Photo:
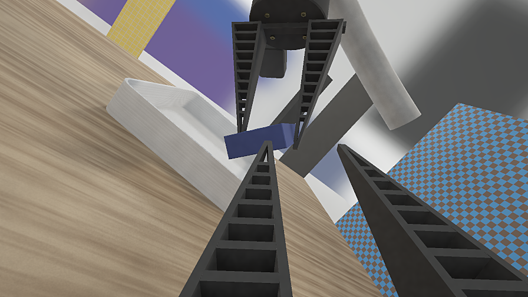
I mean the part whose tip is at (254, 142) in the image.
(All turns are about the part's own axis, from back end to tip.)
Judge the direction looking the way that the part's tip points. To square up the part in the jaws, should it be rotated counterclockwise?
yes
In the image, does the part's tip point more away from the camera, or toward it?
toward
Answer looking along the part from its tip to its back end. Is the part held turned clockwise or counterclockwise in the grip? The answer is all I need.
counterclockwise
